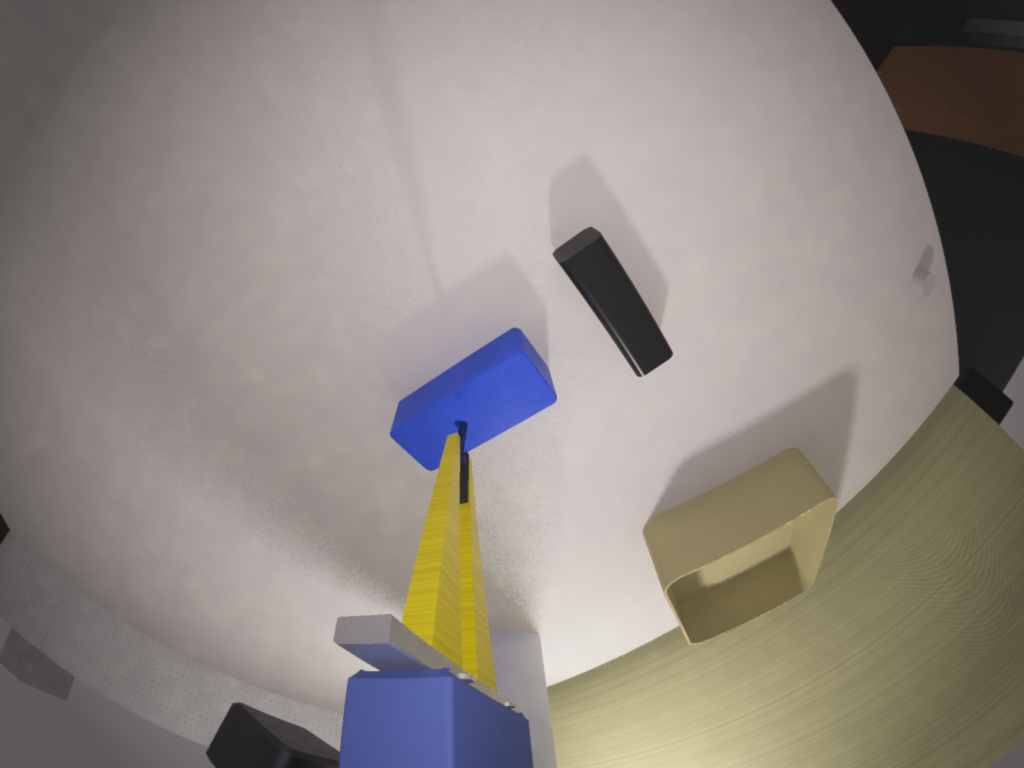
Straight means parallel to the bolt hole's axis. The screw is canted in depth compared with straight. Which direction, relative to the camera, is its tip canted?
Away from the camera
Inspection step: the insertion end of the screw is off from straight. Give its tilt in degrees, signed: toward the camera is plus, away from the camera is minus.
-10°
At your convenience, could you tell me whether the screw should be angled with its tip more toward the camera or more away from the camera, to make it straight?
Toward
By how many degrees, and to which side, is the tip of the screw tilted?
4° to the right
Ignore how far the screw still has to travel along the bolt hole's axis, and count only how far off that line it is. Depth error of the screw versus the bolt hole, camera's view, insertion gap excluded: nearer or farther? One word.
nearer
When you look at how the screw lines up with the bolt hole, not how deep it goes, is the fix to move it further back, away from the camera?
Yes
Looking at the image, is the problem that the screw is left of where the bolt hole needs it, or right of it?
It's right of it.
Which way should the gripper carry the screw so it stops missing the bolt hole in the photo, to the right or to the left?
It should carry it to the left.
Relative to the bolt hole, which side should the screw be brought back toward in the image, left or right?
Left
